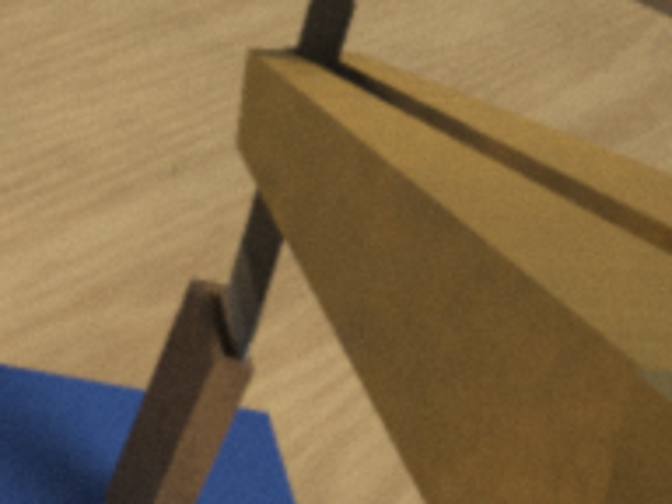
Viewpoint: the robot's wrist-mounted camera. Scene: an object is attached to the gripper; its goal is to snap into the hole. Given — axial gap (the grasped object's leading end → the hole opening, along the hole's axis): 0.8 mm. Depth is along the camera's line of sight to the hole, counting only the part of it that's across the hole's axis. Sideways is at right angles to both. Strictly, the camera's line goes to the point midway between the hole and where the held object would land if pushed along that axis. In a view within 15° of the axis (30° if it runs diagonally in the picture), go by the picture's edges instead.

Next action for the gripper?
Swing the object's upper end 5 degrees right and 9 degrees away from the camera, pivoting on its tip. Shift the object 1.9 mm left and 1.4 mm away from the camera. Then slide it straight in.

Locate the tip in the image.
(235, 329)

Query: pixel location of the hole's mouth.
(221, 322)

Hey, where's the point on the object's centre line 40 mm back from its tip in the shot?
(310, 76)

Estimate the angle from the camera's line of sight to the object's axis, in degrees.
47 degrees

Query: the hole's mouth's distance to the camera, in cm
20.1 cm

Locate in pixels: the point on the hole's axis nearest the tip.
(223, 317)

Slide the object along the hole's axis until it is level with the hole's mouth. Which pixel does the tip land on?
(233, 333)
